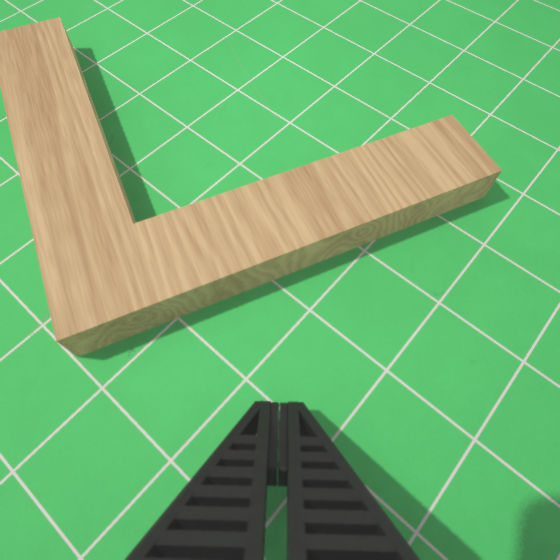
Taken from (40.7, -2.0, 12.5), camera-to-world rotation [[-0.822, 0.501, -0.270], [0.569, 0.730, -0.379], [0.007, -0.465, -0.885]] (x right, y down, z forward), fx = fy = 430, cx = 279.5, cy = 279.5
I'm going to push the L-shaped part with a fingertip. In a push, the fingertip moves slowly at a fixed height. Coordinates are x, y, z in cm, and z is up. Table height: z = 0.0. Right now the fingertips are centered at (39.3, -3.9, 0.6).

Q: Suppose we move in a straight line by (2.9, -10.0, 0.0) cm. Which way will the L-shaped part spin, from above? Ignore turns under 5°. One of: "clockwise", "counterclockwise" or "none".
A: clockwise

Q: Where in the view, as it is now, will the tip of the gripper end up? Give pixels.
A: (42, 212)

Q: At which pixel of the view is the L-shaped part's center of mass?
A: (178, 179)

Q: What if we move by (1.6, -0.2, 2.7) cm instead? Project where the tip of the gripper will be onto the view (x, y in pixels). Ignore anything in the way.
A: (210, 417)
